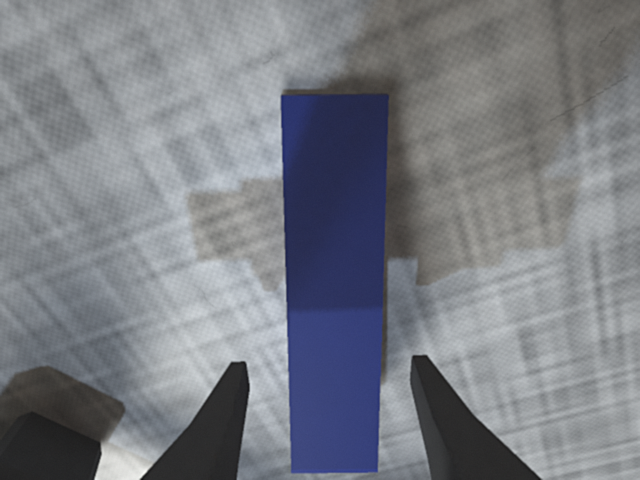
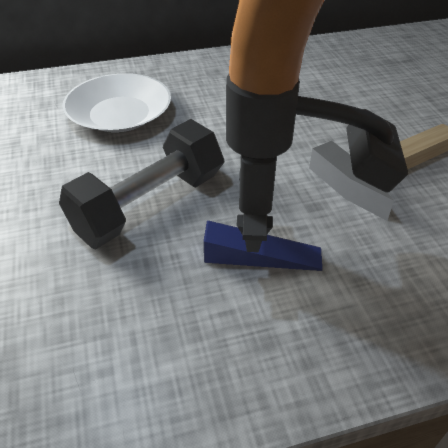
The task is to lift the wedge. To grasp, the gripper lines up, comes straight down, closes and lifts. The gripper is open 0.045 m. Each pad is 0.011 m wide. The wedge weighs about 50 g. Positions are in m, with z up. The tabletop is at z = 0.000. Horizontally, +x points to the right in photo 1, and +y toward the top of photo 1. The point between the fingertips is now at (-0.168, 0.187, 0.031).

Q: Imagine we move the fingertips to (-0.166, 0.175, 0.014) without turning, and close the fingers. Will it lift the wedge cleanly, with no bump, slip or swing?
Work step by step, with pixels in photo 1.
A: Open fingertips: (264, 362) and (402, 357)
Their height above the table: 0.014 m
Way in: clear.
The fingers overlap it by 0.009 m from their tips.
Width at the pads: 0.028 m
Once gripped, the pads press on it head-on.
Weight: about 50 g
Center of mass: (333, 333), 0.007 m horizontally from the middle of where it's gripped
The pads can hold that.
Answer: Yes.

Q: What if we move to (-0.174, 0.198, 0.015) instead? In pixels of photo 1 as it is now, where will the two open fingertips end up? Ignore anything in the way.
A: (230, 305) and (381, 300)

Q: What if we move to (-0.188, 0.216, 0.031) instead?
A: (154, 287) and (337, 280)
